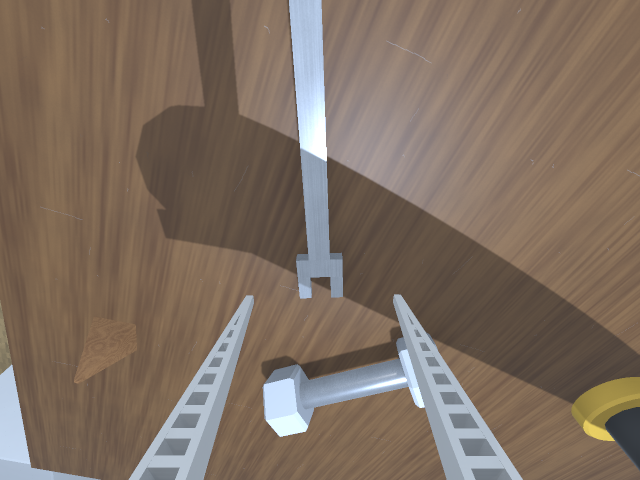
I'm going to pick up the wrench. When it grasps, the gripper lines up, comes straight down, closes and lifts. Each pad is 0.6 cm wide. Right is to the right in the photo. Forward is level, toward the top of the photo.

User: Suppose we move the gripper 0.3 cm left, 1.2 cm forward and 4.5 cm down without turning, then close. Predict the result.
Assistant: It's held firmly, and lifts cleanly.

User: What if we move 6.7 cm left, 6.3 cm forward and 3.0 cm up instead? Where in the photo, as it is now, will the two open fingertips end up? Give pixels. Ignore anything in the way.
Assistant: (72, 232) and (275, 231)

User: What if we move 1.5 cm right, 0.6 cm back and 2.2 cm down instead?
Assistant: (282, 284) and (406, 284)

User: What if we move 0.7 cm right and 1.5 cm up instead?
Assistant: (260, 315) and (411, 315)

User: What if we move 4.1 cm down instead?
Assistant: (265, 263) and (381, 262)

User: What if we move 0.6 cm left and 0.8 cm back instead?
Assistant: (246, 308) and (383, 307)
